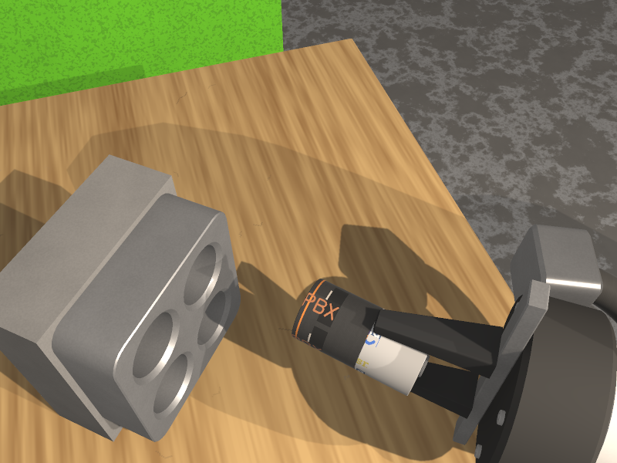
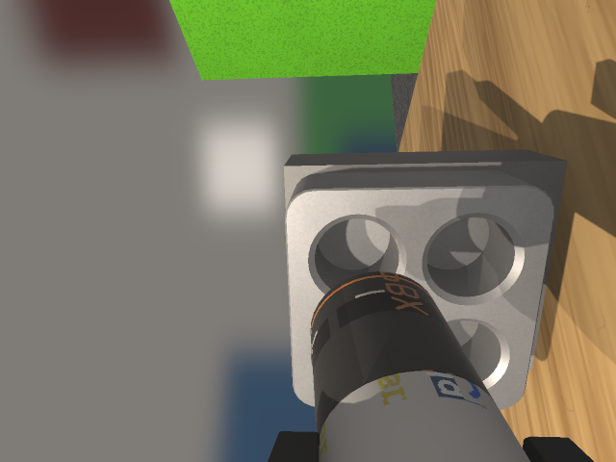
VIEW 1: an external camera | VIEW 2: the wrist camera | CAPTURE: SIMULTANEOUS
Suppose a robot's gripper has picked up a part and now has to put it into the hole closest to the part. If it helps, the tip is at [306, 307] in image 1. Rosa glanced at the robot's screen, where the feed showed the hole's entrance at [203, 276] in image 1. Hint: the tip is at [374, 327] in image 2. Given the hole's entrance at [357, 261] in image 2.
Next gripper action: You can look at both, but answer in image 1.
Swing the part's rear end 6° up in the image and 2° toward the camera, pivoting on its tip. Shift the part 3.2 mm down in the image and 2.7 mm toward the camera. Then push it straight in.
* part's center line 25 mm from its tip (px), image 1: [362, 335]
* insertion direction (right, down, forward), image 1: [-0.91, -0.31, 0.25]
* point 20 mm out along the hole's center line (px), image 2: [361, 290]
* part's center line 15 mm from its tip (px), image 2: [390, 380]
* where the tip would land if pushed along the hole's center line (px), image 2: [359, 249]
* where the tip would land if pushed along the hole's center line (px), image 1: [209, 270]
